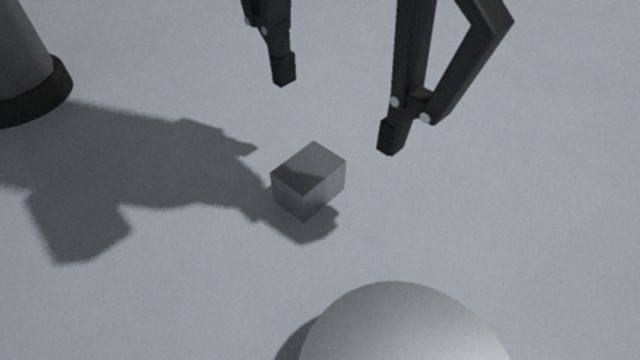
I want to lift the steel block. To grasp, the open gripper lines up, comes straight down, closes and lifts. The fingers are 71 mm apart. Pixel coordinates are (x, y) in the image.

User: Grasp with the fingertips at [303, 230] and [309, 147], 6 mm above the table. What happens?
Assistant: It's held firmly, and lifts cleanly.
